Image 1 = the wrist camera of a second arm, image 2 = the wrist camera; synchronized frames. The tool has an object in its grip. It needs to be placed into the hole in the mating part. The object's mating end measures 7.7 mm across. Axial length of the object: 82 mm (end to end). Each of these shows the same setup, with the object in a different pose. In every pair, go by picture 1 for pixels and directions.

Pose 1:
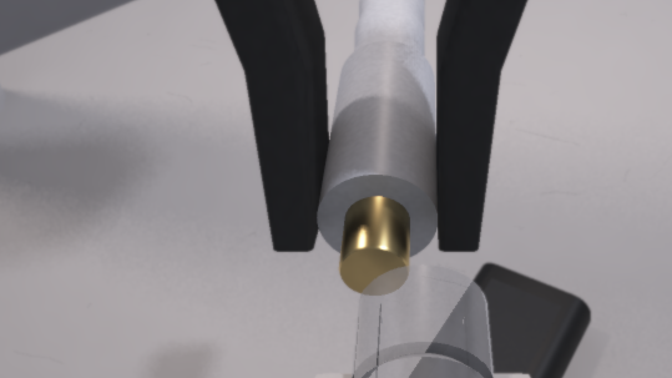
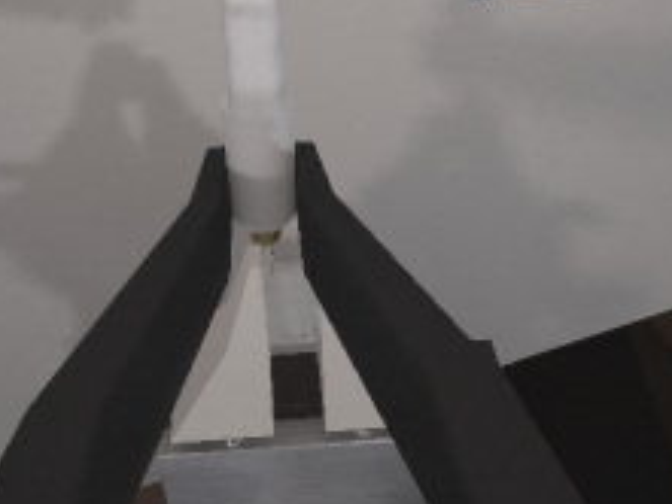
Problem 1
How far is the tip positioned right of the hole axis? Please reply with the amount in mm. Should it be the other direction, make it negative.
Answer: -5

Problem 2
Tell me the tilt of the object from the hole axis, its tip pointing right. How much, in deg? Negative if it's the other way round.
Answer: 0

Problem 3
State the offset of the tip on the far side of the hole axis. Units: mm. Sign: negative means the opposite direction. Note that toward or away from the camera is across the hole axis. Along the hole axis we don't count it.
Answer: +1

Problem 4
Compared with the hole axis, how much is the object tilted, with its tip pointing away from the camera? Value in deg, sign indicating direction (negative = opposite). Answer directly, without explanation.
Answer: 0
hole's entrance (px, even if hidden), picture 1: (422, 310)
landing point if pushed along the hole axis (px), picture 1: (371, 313)
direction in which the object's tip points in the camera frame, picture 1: [0.00, 0.53, -0.85]

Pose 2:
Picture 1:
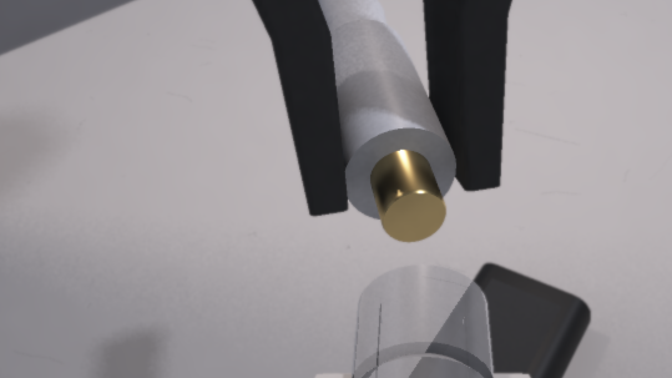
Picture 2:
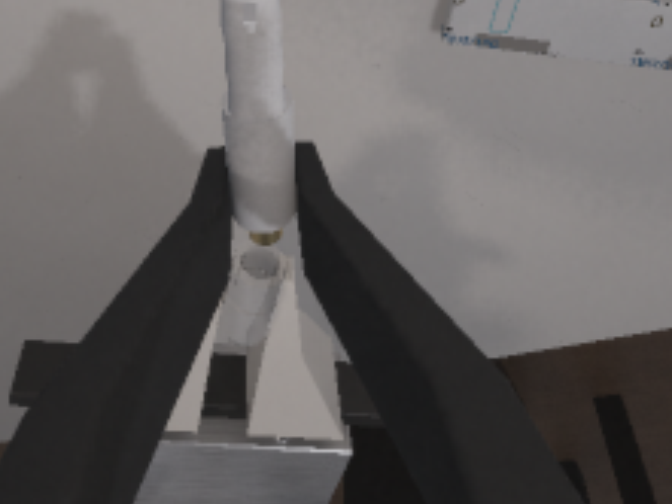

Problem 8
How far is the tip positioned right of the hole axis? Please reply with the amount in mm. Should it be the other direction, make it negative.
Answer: -1

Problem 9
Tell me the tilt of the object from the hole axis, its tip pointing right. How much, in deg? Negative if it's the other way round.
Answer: +13

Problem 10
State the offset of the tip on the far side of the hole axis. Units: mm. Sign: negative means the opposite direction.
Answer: -1

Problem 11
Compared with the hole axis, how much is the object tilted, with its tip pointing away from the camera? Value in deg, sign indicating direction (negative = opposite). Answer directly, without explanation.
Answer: -2
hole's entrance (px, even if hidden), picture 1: (422, 310)
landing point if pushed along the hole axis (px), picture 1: (413, 301)
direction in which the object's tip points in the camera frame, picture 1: [0.23, 0.48, -0.84]

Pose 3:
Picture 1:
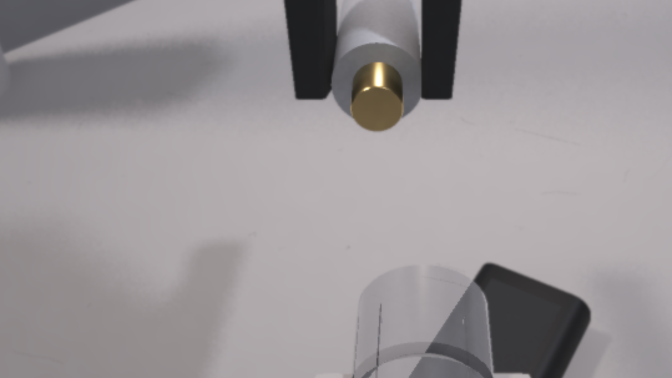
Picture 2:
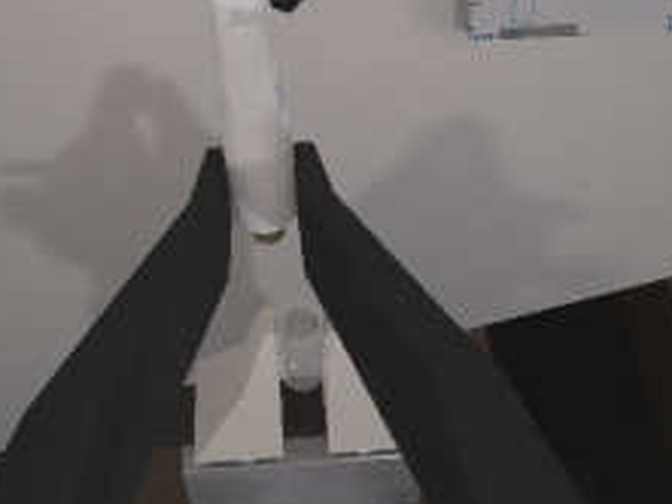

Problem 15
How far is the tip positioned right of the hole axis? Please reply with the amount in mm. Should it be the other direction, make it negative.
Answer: -7

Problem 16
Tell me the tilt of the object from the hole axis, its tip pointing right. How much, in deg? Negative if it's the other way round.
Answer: +2

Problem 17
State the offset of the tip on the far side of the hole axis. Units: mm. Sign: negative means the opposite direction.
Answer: +2

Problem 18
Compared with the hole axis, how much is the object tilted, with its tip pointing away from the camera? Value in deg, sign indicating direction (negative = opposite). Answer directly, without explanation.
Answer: -6
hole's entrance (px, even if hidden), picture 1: (422, 310)
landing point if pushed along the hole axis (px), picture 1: (358, 320)
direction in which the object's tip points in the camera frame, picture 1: [0.04, 0.43, -0.90]

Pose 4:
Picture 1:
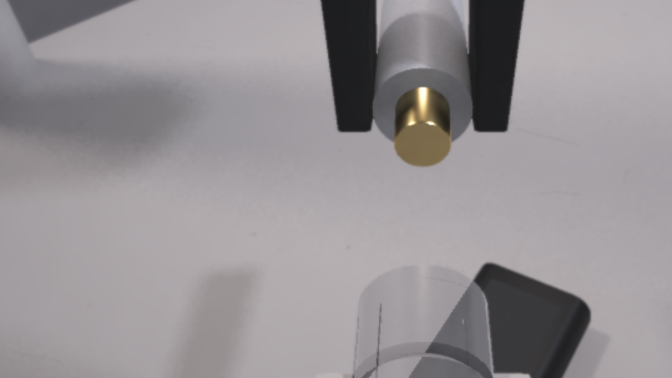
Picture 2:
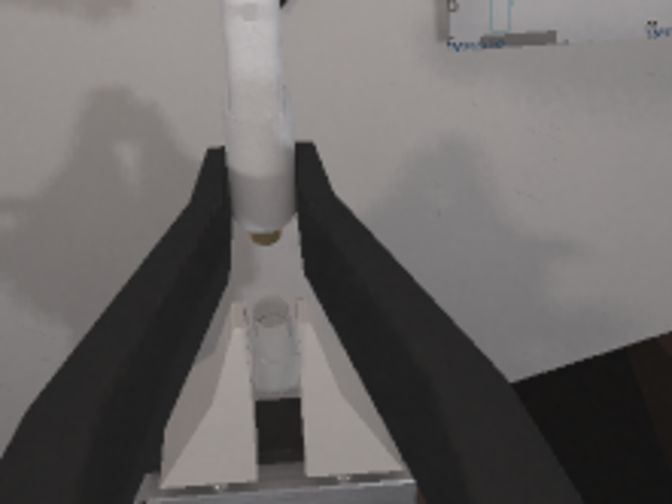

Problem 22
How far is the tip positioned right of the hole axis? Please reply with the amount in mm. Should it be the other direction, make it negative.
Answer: 0

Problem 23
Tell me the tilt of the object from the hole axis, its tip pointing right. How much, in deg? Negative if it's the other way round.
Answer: 0

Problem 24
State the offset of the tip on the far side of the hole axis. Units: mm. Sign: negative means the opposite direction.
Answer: 0

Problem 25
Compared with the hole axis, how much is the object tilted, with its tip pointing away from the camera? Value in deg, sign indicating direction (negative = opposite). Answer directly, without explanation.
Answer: 0
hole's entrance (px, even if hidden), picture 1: (422, 310)
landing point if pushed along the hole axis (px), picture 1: (422, 310)
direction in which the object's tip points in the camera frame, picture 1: [0.00, 0.53, -0.85]
